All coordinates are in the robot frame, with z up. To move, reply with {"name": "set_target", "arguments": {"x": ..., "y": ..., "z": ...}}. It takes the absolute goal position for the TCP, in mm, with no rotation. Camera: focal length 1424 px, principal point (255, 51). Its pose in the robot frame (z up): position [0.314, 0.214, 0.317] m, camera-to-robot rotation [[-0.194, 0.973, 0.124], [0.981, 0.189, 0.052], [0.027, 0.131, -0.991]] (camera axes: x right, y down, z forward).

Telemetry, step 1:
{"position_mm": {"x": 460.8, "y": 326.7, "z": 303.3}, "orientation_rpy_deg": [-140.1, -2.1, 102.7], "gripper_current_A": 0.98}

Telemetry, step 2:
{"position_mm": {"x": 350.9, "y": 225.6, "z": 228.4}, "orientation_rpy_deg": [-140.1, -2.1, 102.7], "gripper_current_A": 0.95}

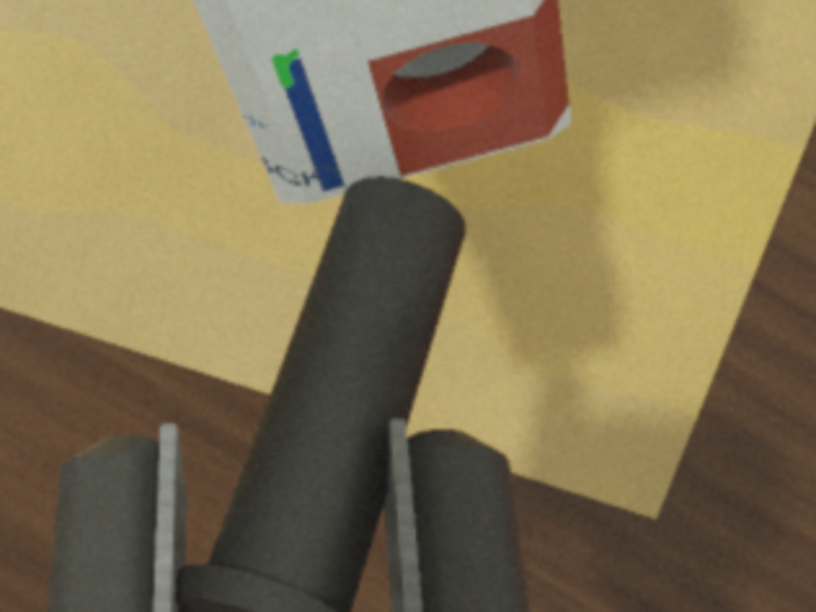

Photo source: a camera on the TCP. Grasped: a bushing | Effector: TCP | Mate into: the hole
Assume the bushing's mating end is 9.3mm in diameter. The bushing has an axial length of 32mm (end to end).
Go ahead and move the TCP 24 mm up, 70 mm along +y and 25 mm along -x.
{"name": "set_target", "arguments": {"x": 325.9, "y": 295.6, "z": 252.4}}
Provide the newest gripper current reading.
0.95 A
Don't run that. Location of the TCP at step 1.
{"x": 460.8, "y": 326.7, "z": 303.3}
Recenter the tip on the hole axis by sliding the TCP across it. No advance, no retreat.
{"name": "set_target", "arguments": {"x": 342.0, "y": 226.5, "z": 235.9}}
